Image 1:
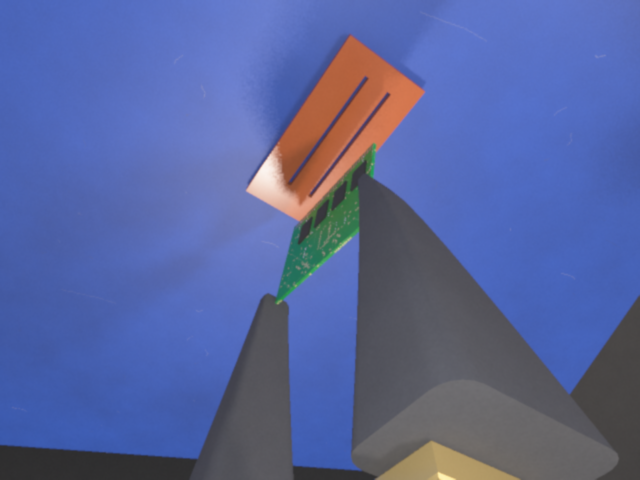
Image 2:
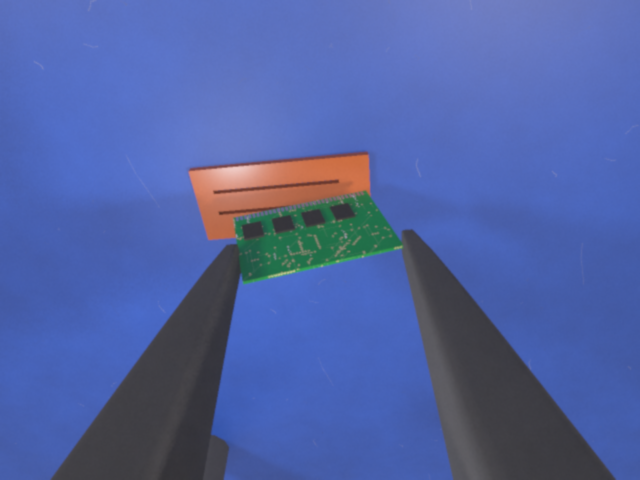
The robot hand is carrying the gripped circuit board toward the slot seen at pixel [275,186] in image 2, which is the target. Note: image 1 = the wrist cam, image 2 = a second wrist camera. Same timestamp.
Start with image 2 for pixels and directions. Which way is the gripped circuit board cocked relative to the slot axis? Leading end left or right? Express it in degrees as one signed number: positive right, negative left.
-13
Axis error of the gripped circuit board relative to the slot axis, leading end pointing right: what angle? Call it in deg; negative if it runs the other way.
-13
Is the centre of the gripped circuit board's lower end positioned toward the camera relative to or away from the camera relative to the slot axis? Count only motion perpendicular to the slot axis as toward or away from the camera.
Toward
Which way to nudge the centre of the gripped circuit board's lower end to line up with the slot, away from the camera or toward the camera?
Away
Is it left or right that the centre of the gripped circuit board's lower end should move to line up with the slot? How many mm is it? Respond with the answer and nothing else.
13.7 mm left
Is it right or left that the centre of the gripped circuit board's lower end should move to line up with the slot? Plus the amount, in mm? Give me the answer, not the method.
13.7 mm left
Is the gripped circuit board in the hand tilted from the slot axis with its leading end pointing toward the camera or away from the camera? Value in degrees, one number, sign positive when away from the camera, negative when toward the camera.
3
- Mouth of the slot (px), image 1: [346, 148]
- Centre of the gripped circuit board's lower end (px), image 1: [331, 189]
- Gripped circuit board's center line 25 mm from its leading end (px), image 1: [324, 225]
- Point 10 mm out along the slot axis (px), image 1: [347, 157]
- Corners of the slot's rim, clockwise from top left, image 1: [386, 93], [390, 95], [311, 197], [308, 195]
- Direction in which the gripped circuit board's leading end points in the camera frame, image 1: [0.14, -0.71, 0.69]
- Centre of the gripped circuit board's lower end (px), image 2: [300, 204]
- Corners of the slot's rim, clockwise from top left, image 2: [214, 190], [337, 179], [338, 183], [215, 194]
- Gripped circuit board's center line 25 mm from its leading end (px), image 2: [311, 231]
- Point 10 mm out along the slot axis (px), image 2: [274, 196]
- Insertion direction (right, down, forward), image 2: [0.00, -0.57, 0.82]
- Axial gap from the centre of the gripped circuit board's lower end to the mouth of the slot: 21.3 mm
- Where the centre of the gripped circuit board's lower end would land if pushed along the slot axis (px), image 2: [302, 184]
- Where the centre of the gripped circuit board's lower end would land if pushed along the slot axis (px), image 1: [330, 169]
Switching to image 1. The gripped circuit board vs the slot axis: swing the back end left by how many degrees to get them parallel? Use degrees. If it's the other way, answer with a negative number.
-9
